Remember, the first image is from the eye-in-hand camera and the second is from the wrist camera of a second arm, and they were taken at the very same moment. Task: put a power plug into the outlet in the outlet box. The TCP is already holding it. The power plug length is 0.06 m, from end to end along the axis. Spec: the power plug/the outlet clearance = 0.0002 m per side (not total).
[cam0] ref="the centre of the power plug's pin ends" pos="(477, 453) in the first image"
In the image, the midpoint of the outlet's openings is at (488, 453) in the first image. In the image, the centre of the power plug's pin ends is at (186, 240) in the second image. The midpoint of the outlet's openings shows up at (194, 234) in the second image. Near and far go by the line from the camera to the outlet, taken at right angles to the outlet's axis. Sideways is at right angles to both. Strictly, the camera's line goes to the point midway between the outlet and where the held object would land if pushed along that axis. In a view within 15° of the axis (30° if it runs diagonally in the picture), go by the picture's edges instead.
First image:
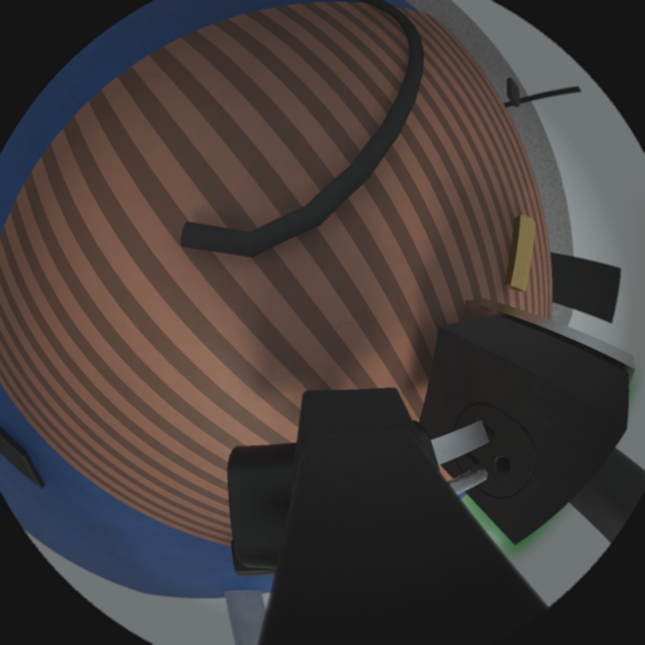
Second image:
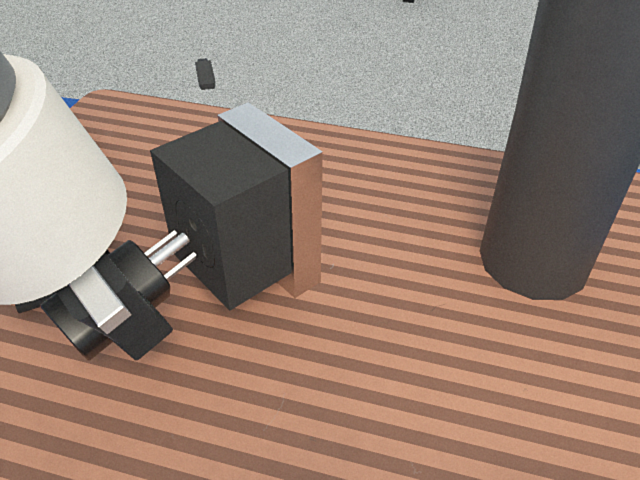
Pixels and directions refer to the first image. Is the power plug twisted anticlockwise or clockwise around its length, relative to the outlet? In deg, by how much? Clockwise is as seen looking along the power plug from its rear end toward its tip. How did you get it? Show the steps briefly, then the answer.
Across its tip, its midline runs from (468, 427) to (485, 479)
Matched to the outlet, that would run from (462, 435) to (493, 474)
So it's rolled about 30° clockwise
Answer: 30° clockwise

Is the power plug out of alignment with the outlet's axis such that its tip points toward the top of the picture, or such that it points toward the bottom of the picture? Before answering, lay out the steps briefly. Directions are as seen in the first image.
Tip at (477, 453)
50 mm back along its center line: (289, 504)
If it were straight, that would be at (293, 535)
The difference has a component of 33.3 px toward the top of the picture
At about 4.2 px/mm, that's 33.3 / 4.2 = 7.9 mm
Its rear end leans asin(7.9 / 50) = 9° that way, so its tip points toward the bottom of the picture
Answer: down

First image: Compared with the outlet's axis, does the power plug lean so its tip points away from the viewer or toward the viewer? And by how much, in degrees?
7° toward

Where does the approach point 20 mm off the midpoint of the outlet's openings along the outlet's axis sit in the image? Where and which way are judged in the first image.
(438, 488)

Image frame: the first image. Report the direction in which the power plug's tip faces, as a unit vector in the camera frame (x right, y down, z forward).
[0.99, -0.13, 0.08]

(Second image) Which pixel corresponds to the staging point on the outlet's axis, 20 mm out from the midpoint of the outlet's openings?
(153, 256)

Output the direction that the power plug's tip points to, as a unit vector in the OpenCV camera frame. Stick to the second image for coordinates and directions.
[0.69, -0.60, 0.39]

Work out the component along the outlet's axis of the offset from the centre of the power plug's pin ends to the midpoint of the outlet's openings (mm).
4.0

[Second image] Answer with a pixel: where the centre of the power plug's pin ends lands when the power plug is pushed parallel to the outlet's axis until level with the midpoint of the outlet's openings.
(194, 236)

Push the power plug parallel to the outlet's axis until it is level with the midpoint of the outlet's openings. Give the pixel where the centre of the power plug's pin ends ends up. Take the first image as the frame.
(485, 447)
